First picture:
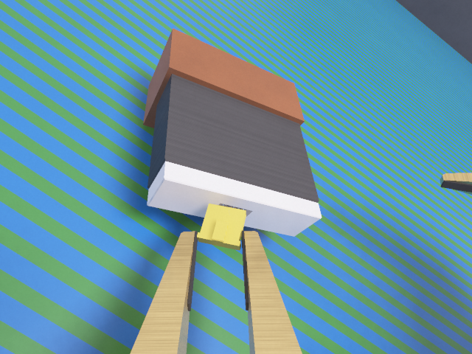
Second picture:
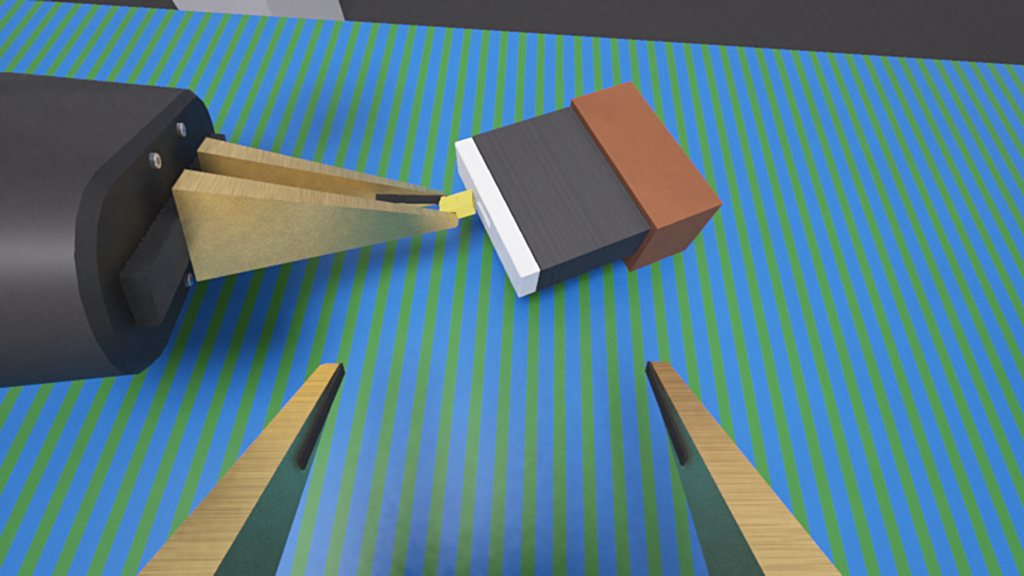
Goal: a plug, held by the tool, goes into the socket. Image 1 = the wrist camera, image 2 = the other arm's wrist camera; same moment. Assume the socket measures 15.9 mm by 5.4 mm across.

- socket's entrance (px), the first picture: [233, 210]
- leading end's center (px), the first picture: [227, 209]
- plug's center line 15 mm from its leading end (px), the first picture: [218, 243]
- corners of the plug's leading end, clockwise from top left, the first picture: [208, 203], [246, 210], [246, 215], [210, 208]
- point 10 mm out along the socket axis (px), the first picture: [235, 231]
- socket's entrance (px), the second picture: [483, 212]
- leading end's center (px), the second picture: [473, 200]
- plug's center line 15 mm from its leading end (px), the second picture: [442, 210]
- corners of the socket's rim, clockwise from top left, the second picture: [476, 195], [489, 222], [489, 228], [477, 202]
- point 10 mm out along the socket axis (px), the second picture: [462, 219]
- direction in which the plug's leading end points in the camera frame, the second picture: [0.96, -0.27, -0.10]
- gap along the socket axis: 0.003 m
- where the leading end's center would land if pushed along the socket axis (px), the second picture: [478, 199]
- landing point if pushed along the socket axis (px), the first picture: [227, 203]
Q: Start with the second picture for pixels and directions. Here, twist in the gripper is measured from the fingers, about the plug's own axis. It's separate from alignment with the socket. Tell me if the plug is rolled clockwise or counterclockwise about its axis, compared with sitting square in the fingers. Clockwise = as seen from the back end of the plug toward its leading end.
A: counterclockwise
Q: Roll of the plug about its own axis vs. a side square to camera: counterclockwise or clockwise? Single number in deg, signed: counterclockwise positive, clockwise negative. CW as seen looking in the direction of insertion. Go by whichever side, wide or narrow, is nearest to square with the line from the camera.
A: -23.7
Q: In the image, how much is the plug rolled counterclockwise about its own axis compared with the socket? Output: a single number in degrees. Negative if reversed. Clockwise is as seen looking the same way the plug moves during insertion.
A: 31.9
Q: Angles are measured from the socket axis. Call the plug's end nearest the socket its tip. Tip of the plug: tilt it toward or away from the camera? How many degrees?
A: Away, 17.9°
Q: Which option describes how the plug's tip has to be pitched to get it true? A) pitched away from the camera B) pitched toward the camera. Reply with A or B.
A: A
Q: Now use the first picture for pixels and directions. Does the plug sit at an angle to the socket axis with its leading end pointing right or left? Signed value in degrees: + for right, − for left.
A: 17.0
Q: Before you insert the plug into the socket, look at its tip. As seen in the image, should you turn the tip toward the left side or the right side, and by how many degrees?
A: The left side, 17.0 degrees
